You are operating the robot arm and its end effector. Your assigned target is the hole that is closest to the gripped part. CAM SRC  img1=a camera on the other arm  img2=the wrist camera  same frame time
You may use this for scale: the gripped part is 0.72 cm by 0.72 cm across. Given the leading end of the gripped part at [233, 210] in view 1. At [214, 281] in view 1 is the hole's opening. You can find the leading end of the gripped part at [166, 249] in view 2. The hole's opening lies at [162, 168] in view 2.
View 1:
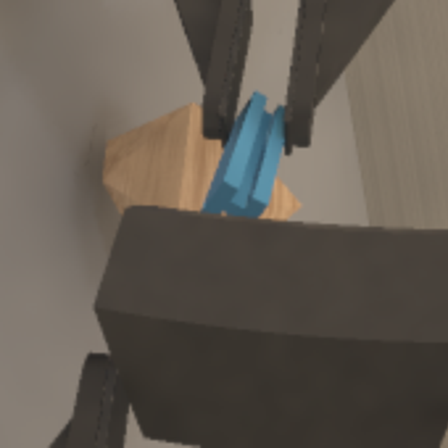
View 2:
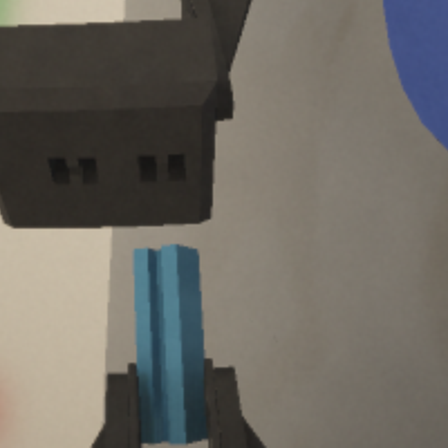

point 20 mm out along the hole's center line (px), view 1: [239, 166]
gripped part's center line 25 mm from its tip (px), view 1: [259, 128]
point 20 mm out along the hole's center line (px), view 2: [168, 279]
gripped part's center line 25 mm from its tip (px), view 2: [173, 412]
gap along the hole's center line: 14 mm
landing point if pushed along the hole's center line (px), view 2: [162, 176]
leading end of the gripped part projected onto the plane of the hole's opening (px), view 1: [216, 290]
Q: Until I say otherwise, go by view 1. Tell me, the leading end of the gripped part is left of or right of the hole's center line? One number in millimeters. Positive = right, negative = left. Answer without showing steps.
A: 0
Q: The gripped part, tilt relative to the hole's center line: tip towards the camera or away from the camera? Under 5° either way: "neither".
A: towards
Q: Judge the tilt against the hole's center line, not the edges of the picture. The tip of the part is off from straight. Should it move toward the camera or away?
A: away
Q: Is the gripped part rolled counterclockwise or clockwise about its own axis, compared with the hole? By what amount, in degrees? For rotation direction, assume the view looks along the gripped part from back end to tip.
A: counterclockwise, 29°
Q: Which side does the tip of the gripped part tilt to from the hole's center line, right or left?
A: left
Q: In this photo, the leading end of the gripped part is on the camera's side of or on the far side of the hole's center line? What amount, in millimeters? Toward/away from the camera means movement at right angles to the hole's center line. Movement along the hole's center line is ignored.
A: far side, 2 mm
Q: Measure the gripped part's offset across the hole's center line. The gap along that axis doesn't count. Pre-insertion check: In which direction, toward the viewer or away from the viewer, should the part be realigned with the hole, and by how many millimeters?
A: Toward the viewer, 2 mm
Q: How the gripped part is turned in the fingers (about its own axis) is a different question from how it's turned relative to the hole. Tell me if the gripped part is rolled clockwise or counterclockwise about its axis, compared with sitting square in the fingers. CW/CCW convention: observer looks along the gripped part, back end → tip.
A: counterclockwise
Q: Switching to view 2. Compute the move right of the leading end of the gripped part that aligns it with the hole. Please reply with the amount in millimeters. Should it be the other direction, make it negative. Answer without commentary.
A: 0
